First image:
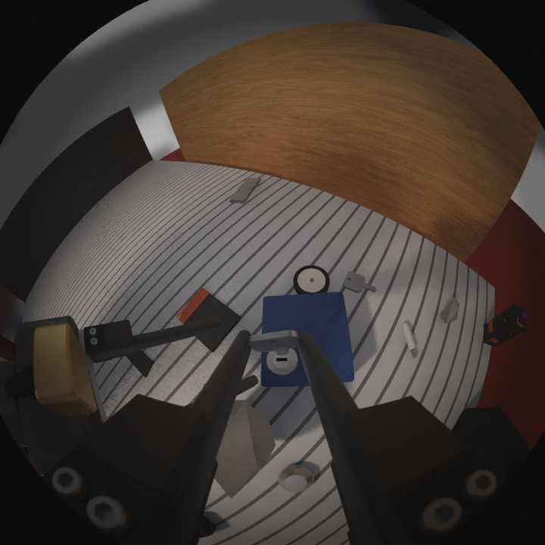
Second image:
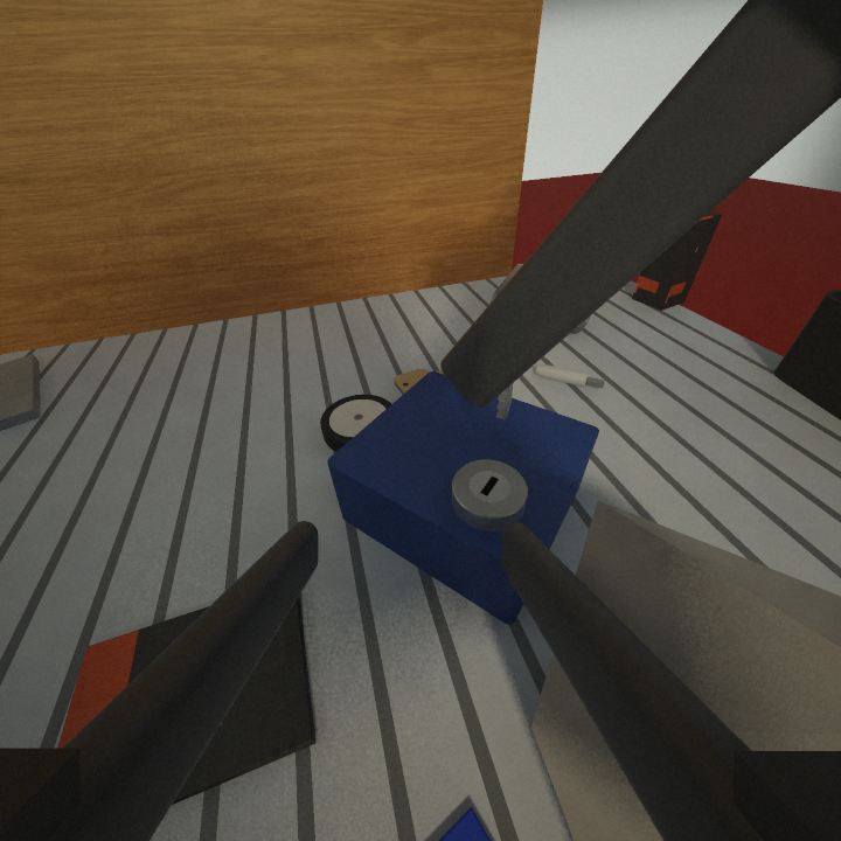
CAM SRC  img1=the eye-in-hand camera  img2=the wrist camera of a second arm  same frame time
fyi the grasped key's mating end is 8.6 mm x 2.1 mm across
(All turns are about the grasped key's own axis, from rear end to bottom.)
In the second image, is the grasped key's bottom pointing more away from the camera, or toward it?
Away

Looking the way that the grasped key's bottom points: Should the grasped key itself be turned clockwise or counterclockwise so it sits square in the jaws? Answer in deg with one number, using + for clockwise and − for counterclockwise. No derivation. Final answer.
5.9

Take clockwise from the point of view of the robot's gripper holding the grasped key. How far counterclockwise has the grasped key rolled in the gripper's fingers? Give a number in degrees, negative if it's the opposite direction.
5.9
